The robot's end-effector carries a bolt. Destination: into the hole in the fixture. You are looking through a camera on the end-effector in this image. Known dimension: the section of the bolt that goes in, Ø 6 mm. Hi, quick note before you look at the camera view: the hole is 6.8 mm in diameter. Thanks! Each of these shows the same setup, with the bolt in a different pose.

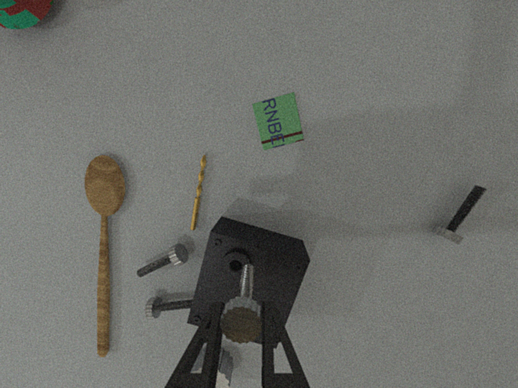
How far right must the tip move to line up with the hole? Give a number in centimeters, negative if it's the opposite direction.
-0.7
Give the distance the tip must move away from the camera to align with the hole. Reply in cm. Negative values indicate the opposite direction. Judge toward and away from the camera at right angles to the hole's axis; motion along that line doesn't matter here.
+0.6
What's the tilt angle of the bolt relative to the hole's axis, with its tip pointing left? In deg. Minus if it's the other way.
+1

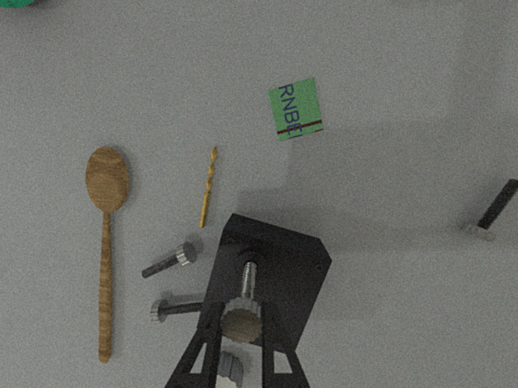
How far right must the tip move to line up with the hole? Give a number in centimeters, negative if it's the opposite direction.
0.0
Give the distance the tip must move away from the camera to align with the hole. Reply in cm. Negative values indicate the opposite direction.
0.0
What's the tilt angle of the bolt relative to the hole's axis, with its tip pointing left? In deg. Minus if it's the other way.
0

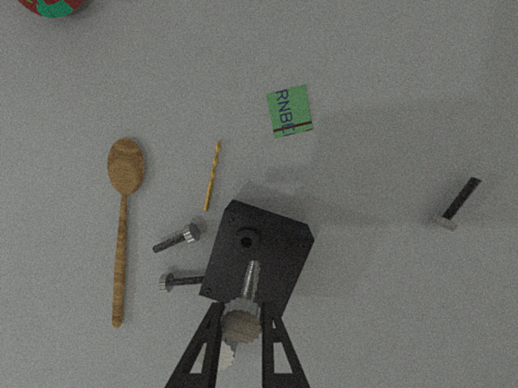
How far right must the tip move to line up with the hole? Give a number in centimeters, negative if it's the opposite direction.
-0.7
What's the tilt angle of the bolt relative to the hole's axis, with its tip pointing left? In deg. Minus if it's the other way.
-2

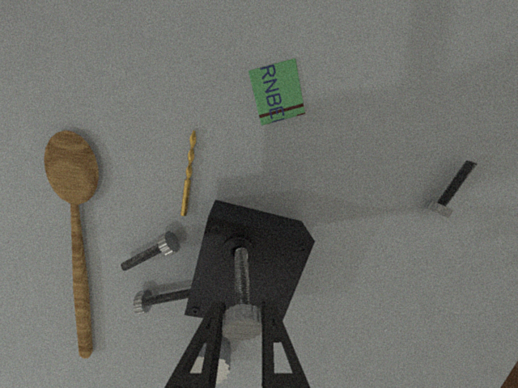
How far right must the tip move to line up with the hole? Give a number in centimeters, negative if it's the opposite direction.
-0.2
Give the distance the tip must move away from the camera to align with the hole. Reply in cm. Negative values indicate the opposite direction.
+0.3
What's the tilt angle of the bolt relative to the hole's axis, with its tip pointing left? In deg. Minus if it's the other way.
+2
